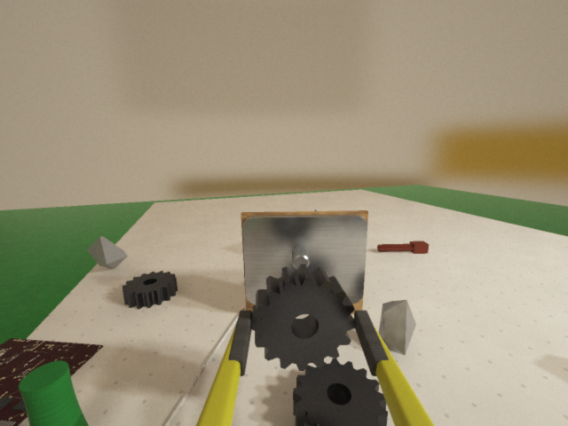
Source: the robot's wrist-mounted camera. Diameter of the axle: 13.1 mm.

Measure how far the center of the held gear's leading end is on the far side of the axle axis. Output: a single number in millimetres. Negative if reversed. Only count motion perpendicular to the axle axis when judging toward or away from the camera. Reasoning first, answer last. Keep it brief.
Leading end at (299, 307), axle at (301, 263)
Gap along the axis ≈ 61.1 mm
Pushed straight on, it lands at (295, 261)
Its miss has a component of 2.1 px towards the camera
Scale that way ≈ 1.2 px/mm
Offset = 2.1 / 1.2 = 1.8 mm
So: -1.8
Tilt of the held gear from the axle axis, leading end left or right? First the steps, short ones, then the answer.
Leading end at (299, 307)
10 mm back along its center line: (303, 319)
If it were straight, that would be at (301, 319)
The difference has a component of 1.9 px right
At about 1.97 px/mm, that's 1.9 / 1.97 = 1.0 mm
Its back end leans asin(1.0 / 10) = 6° that way, so its leading end points left
So: Left
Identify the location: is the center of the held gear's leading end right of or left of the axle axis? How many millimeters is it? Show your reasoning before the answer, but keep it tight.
Leading end at (299, 307), axle at (301, 263)
Gap along the axis ≈ 61.1 mm
Pushed straight on, it lands at (295, 261)
Its miss has a component of 5.5 px left
Scale that way ≈ 1.29 px/mm
Offset = 5.5 / 1.29 = 4.3 mm
So: 4.3 mm left
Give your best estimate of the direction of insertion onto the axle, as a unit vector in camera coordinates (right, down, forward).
[0.00, -0.23, 0.97]
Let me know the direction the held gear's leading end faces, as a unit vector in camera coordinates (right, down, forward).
[-0.09, -0.22, 0.97]
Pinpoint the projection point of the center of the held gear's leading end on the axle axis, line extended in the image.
(308, 309)
